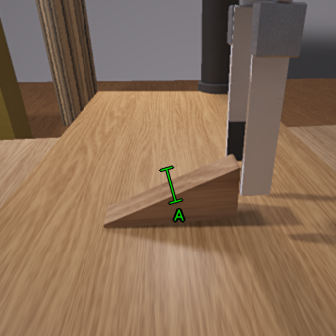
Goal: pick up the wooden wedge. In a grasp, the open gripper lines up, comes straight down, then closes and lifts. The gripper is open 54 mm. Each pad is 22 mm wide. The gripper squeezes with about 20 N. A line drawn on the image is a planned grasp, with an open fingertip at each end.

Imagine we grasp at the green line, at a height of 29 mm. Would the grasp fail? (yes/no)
yes
